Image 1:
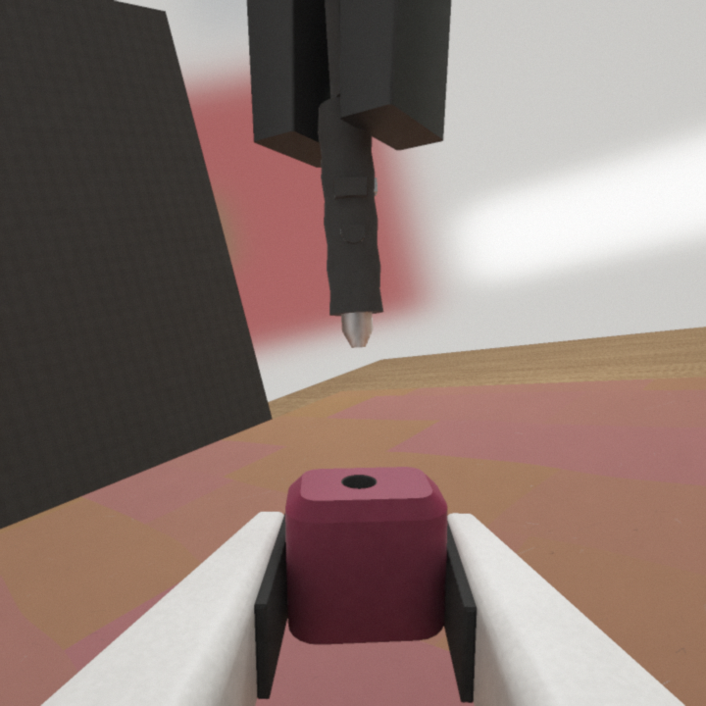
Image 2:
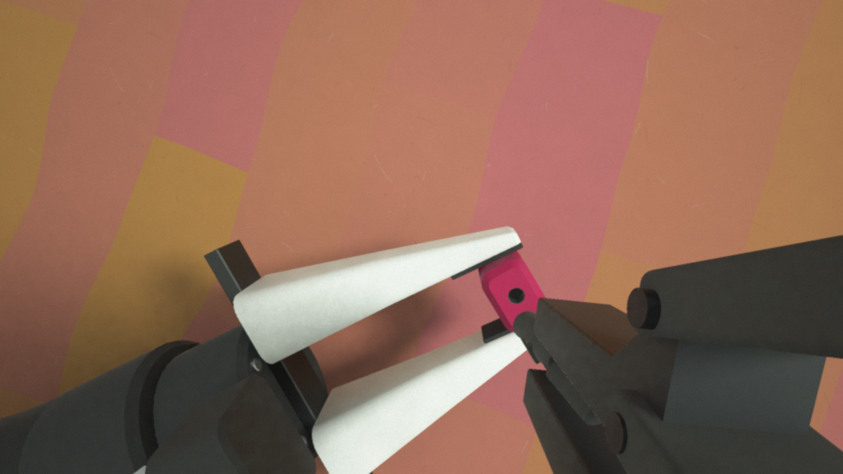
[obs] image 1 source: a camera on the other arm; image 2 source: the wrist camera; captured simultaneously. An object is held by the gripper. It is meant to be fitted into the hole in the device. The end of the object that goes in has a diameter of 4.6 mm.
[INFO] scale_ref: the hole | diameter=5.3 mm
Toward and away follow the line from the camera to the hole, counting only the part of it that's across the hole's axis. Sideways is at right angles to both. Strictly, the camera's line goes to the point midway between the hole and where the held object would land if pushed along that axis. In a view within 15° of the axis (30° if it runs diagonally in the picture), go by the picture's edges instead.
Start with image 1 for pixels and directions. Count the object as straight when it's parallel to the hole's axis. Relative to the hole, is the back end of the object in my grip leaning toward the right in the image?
No

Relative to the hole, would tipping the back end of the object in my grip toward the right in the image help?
Yes

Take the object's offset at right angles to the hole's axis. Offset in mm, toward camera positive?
1.1 mm

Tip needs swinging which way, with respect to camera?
Away from the camera.

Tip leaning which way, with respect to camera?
Toward the camera.

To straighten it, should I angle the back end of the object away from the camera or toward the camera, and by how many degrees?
Toward the camera, 8.6 degrees
